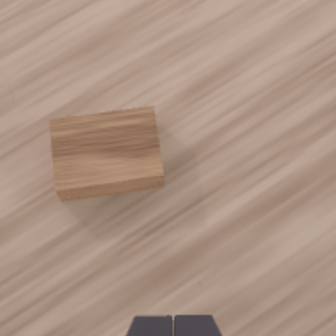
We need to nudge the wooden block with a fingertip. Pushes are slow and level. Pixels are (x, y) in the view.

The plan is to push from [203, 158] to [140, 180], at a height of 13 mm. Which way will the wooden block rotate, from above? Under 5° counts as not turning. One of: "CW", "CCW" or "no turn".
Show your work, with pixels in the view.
In the view, it goes mostly left.
The center of mass is at [107, 154].
The push's line passes below the center of mass.
Pushing left, below the center of mass, turns it clockwise.
Answer: CW
